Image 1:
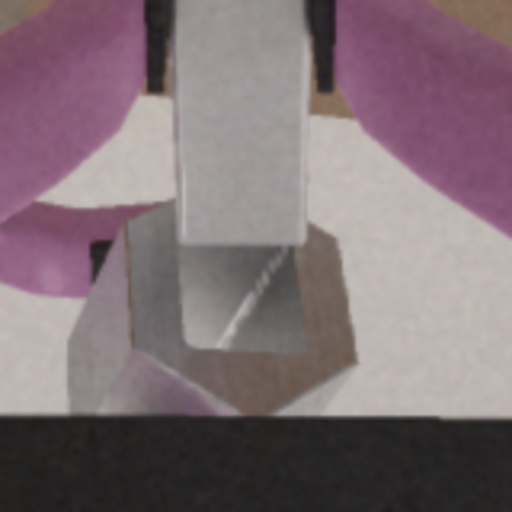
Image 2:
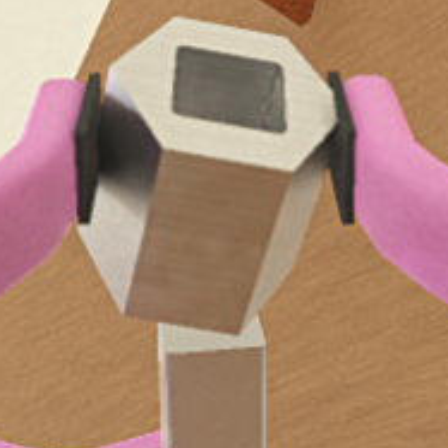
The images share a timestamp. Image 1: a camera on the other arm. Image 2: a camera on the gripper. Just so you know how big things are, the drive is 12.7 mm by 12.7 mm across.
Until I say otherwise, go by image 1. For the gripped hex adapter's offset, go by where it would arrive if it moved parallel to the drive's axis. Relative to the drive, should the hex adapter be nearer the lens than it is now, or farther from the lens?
Farther

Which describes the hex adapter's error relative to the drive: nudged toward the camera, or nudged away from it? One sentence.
It's nudged toward the camera.

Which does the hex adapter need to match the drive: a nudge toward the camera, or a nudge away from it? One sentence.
It needs a nudge away from the camera.

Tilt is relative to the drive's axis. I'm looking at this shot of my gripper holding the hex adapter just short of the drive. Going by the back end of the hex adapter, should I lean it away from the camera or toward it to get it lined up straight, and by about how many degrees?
Toward the camera, 11°

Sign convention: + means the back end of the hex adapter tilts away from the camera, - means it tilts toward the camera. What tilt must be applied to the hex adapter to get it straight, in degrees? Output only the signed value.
-11

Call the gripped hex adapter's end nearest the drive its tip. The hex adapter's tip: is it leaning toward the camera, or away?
toward

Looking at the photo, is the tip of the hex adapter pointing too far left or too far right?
It's pointing too far right.

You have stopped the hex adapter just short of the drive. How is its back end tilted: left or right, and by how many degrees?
Left, 18°

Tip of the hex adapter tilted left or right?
Right
